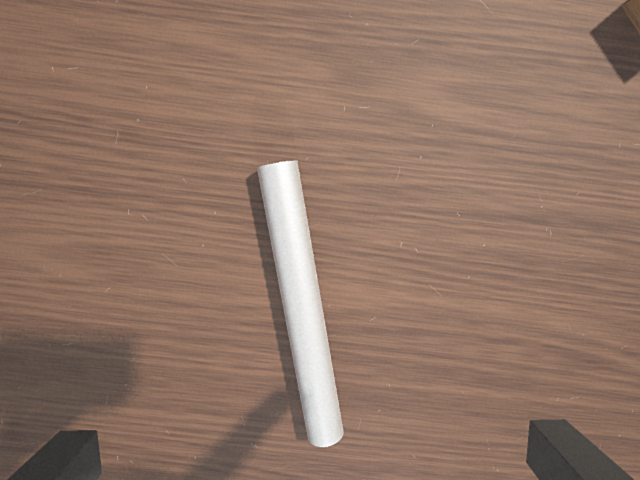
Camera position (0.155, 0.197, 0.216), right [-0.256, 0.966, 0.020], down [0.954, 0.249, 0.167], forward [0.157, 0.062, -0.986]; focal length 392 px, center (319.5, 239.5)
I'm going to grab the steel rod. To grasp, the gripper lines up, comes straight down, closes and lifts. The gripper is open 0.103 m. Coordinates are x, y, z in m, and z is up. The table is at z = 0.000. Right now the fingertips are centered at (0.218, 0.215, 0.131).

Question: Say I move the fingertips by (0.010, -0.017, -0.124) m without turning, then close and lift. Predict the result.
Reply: It's held firmly, and lifts cleanly.

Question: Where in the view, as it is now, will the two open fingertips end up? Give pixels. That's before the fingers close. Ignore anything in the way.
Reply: (184, 303) and (371, 299)
